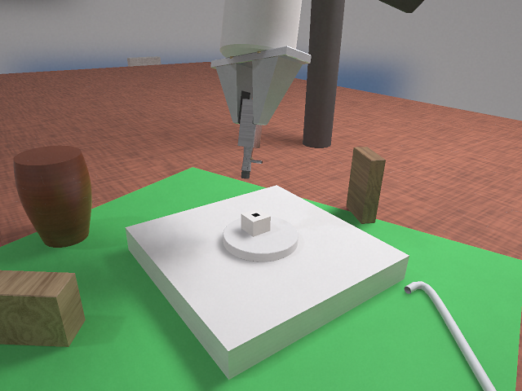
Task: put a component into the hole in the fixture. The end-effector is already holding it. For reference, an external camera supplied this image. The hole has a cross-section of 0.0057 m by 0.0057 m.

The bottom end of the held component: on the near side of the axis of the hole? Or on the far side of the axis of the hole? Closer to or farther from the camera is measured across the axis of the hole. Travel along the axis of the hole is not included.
Far side
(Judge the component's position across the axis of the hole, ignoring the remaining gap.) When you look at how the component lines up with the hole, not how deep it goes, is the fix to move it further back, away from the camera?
No
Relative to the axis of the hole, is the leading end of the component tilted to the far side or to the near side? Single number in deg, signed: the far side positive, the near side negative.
-19
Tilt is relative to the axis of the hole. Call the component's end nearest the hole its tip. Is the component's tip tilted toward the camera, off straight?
Yes.
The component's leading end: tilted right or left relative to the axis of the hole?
Left
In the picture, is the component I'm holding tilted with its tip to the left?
Yes
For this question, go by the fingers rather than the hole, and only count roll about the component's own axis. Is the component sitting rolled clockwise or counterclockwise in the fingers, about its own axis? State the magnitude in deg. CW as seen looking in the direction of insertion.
Unclear from this view: probably between 12° clockwise and 63° counterclockwise. A closer look or another angle would help.
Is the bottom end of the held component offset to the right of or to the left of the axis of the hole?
Left
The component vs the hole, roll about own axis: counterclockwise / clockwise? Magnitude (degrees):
Hard to tell from this view: probably between 19° clockwise and 55° counterclockwise. A closer look or another angle would help.
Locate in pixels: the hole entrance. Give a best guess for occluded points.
[255, 214]
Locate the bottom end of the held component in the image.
[245, 178]
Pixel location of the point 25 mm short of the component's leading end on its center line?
[248, 147]
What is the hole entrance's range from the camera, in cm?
32.1 cm
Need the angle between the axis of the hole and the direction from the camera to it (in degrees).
62
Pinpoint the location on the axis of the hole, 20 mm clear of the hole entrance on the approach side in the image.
[256, 192]
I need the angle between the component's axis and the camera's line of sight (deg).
86
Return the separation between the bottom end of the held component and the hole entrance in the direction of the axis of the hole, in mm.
30
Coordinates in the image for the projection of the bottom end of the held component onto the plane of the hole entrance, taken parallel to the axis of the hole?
[244, 211]
